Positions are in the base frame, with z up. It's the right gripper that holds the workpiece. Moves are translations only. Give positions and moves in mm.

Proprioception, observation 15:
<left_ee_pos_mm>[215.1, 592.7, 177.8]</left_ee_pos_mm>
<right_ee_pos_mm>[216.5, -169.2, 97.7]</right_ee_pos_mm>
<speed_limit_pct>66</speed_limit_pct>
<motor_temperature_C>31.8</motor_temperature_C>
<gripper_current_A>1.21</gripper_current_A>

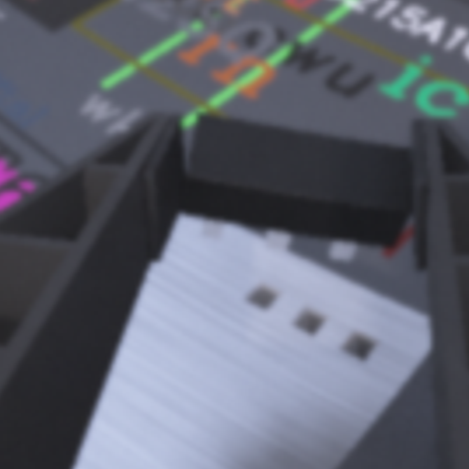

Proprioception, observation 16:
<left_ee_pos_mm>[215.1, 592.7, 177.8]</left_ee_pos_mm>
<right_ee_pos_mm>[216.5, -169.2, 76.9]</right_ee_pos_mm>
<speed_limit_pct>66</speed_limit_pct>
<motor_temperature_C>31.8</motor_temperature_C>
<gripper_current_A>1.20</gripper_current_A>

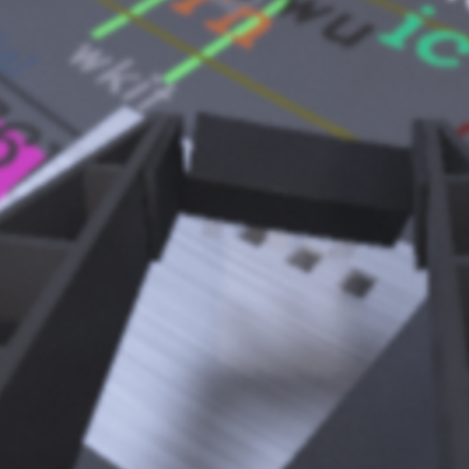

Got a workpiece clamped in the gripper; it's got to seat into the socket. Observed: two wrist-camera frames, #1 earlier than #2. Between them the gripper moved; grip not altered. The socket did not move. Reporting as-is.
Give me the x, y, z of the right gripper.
[216.5, -169.2, 76.9]

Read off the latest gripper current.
1.20 A
